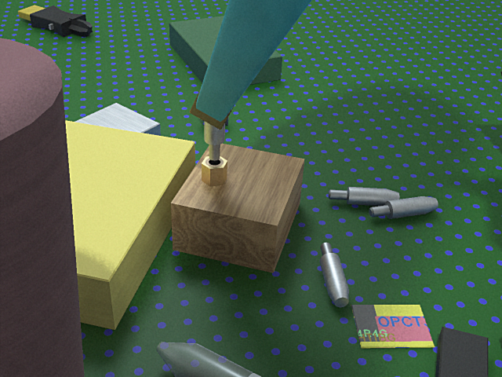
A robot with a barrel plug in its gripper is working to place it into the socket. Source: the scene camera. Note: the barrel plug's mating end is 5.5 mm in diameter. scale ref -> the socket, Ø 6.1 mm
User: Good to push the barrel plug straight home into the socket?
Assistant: Yes. It's lined up and straight, so push it straight in.
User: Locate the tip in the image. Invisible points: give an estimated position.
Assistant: [214, 158]
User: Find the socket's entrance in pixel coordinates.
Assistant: [214, 162]
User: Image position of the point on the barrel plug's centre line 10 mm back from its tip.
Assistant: [214, 141]
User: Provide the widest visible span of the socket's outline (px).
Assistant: 12 px
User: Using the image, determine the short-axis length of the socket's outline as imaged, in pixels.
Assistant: 7 px
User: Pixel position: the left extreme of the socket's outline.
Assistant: [208, 162]
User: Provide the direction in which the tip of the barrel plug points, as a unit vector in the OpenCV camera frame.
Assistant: [-0.04, 0.82, 0.58]
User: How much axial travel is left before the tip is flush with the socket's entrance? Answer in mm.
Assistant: 2.1 mm
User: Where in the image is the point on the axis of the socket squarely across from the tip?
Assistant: [214, 158]
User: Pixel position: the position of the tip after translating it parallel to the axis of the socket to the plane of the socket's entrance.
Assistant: [214, 162]
